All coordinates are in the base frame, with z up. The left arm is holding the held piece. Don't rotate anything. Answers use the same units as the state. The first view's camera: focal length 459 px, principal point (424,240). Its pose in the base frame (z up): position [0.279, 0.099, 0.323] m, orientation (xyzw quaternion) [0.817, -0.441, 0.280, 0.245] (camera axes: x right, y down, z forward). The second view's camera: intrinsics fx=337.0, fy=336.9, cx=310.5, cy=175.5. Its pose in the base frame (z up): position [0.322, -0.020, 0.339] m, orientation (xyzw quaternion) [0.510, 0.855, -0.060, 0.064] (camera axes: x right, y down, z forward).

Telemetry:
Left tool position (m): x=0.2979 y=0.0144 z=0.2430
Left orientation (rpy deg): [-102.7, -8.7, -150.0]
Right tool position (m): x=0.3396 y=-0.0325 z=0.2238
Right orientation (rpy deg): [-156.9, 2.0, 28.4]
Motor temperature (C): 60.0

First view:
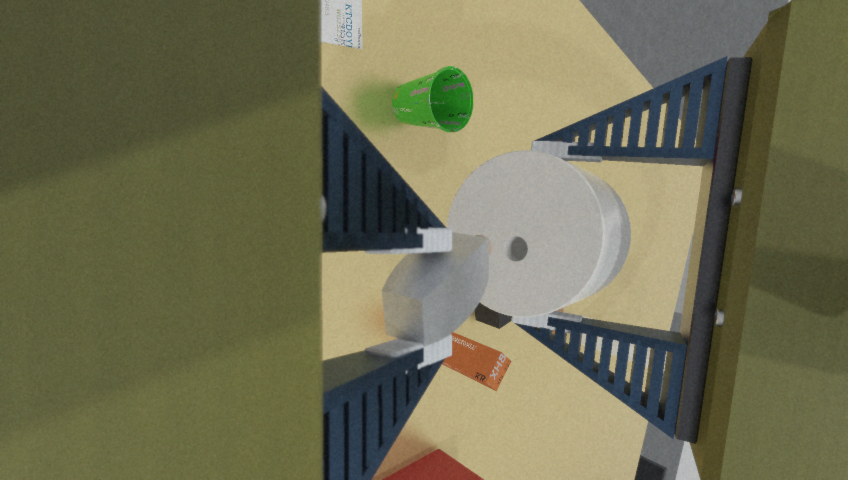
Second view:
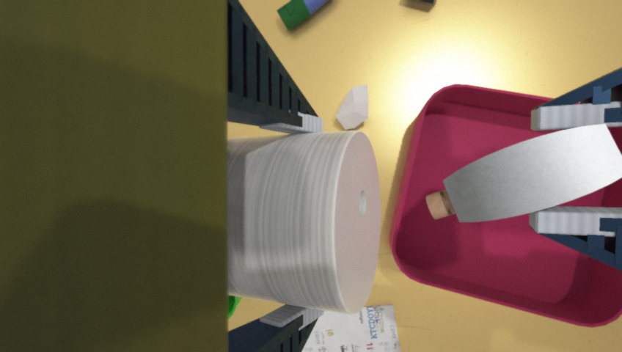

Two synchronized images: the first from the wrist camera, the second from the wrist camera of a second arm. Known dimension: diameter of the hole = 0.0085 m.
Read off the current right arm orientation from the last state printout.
[-156.9, 2.0, 28.4]
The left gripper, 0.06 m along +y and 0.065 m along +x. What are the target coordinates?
x=0.3629 y=0.0744 z=0.2430
